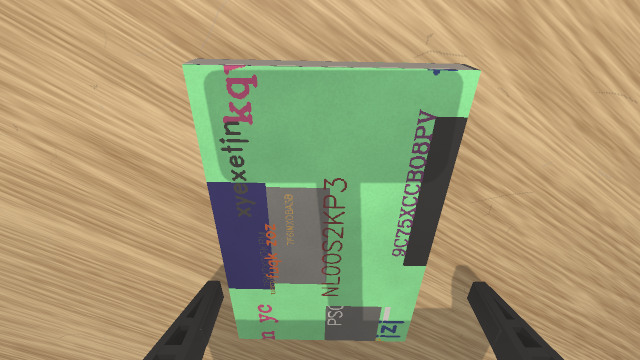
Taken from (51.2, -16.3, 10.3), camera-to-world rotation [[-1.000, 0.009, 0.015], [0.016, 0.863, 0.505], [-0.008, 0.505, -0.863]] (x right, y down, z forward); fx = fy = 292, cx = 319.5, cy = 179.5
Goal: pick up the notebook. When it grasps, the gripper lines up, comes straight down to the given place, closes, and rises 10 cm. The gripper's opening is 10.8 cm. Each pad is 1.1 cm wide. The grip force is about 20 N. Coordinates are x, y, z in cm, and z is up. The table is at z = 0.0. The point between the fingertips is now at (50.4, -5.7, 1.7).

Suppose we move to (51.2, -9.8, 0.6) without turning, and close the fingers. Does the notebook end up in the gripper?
Yes

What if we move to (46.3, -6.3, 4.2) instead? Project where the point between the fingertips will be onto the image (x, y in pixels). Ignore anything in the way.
(466, 337)
